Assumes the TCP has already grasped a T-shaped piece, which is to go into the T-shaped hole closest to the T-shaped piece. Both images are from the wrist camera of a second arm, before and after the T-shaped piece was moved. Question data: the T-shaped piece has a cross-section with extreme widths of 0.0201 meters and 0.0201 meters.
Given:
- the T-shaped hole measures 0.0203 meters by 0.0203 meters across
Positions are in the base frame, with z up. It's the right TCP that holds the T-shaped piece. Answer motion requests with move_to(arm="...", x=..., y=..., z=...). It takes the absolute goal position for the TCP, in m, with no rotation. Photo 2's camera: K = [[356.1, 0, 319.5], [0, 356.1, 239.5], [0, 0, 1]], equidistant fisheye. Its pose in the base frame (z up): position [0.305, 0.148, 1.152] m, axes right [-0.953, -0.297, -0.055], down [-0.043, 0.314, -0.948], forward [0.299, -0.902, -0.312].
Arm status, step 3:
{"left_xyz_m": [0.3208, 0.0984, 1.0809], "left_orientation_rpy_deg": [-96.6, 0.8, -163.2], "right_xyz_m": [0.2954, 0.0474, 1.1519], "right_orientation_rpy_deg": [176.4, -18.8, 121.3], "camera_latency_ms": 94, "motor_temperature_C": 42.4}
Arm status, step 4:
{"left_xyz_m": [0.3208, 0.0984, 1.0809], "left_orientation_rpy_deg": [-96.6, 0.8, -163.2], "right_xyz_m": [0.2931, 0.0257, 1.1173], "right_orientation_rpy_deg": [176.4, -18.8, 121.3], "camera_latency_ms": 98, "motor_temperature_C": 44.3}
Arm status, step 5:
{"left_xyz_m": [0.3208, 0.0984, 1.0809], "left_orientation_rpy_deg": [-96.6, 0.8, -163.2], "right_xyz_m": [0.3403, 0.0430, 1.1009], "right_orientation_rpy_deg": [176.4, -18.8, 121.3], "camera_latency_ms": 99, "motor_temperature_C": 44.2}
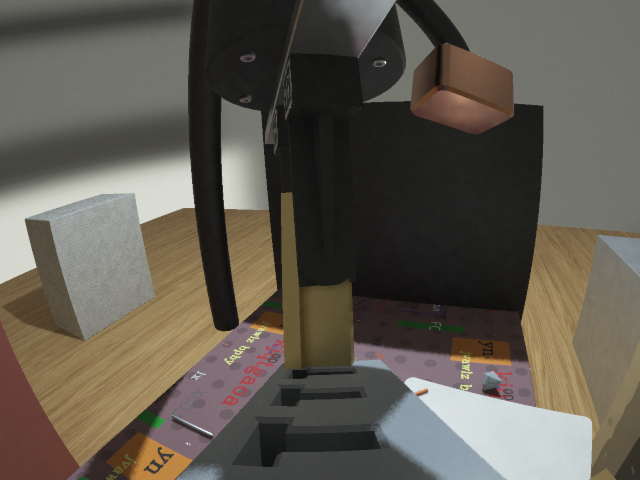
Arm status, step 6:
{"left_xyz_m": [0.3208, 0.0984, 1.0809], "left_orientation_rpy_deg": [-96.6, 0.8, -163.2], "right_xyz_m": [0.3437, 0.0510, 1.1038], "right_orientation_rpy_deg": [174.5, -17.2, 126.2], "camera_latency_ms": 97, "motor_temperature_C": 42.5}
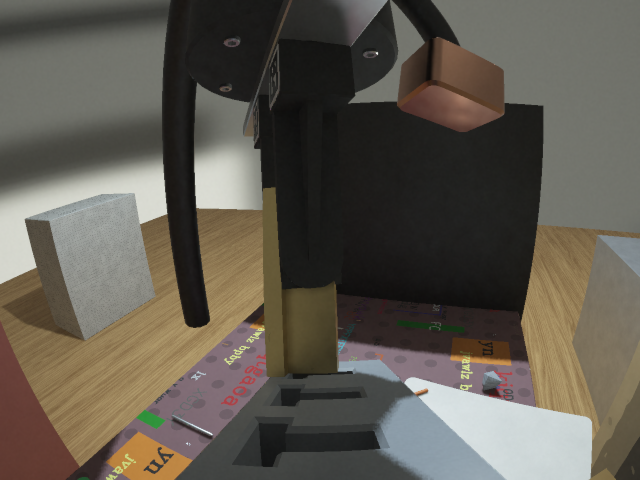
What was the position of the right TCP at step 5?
[0.3403, 0.0430, 1.1009]
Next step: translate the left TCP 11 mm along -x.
move_to(arm="left", x=0.3098, y=0.0984, z=1.0809)
